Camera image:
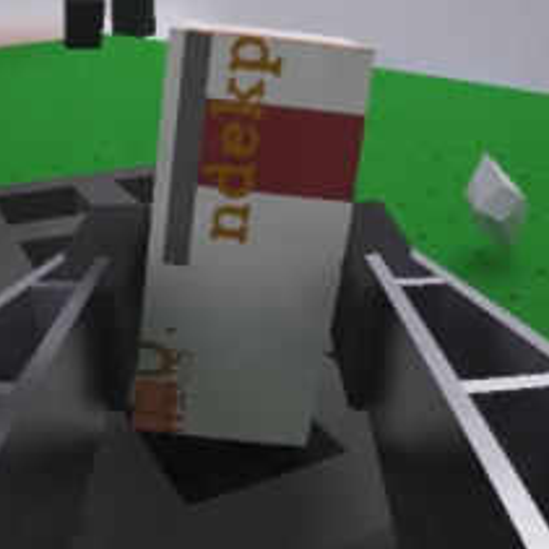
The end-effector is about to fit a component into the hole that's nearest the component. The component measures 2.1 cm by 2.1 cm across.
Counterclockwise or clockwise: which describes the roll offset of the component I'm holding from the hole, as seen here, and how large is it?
Clockwise, 28°.
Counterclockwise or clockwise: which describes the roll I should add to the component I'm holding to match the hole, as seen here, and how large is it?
Counterclockwise, 28°.
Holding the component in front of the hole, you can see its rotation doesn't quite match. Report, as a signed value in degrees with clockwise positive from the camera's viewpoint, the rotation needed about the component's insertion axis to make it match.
-28 degrees
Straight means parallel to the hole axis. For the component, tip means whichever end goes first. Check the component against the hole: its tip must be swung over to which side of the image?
Right
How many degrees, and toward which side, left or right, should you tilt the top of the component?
6 degrees, left
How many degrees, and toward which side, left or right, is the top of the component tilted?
6 degrees, right
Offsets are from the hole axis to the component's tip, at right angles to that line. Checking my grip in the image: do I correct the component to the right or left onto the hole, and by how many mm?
Right, 1.3 mm
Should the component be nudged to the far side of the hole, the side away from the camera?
No
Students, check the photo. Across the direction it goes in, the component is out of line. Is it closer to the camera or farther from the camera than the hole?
Farther
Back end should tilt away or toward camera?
toward
